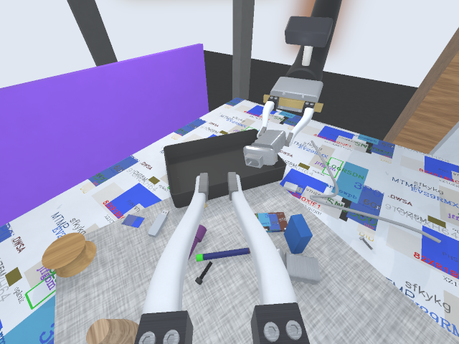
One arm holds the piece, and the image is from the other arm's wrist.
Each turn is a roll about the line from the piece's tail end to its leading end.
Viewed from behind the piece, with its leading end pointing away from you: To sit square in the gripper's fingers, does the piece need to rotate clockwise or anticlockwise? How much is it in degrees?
anticlockwise, 14°
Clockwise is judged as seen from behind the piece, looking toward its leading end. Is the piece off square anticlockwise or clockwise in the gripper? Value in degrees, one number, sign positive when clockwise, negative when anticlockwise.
14
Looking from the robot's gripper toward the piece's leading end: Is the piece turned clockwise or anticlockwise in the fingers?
clockwise
